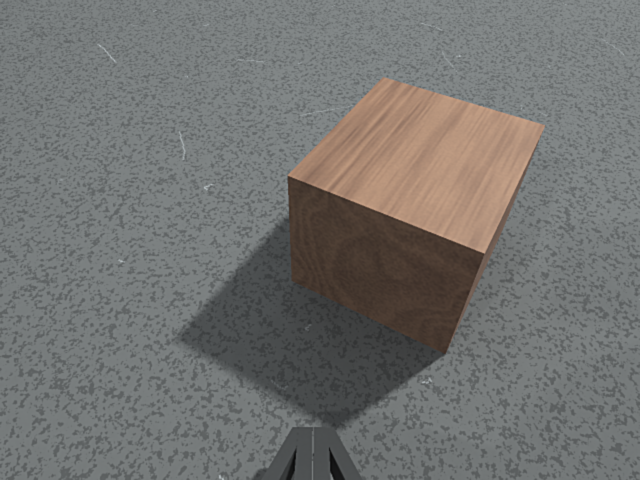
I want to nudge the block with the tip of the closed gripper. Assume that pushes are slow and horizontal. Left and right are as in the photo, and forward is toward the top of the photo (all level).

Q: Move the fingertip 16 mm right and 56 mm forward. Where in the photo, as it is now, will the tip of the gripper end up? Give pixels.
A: [364, 257]

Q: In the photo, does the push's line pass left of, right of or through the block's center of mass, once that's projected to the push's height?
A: Left of it

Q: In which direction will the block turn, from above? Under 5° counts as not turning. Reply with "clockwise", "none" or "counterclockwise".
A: clockwise

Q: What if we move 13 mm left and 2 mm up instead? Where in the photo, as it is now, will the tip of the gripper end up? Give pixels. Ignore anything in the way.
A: [259, 432]
